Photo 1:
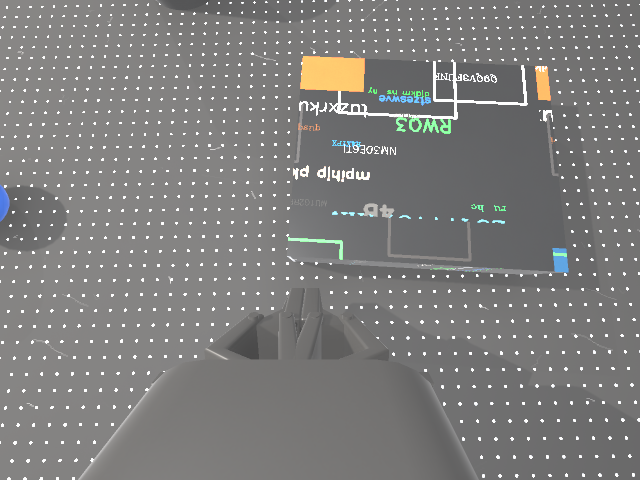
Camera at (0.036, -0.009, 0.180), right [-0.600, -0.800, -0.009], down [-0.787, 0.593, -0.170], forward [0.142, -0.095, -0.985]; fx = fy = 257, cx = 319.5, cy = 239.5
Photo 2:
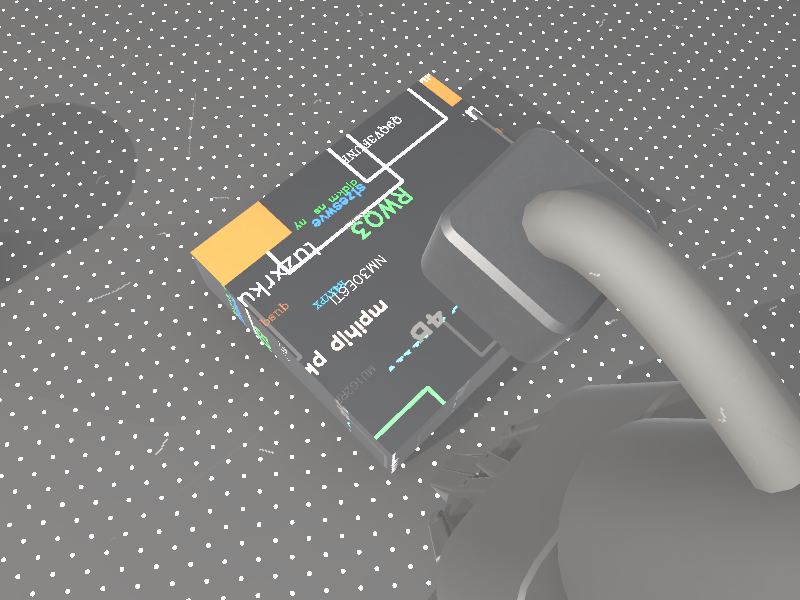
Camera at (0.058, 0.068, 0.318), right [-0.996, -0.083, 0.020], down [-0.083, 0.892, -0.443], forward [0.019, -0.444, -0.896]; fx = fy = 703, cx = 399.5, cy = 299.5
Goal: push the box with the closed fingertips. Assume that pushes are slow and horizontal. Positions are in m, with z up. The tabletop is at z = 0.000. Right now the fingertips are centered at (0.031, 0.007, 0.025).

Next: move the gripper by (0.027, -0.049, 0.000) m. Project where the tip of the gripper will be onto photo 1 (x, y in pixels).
(342, 222)

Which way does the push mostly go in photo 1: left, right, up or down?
up

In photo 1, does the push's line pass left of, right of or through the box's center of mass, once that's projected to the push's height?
Left of it

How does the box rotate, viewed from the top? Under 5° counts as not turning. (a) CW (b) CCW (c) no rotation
a

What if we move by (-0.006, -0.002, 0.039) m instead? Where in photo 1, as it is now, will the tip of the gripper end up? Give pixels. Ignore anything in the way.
(311, 323)

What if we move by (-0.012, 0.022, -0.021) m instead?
(291, 340)
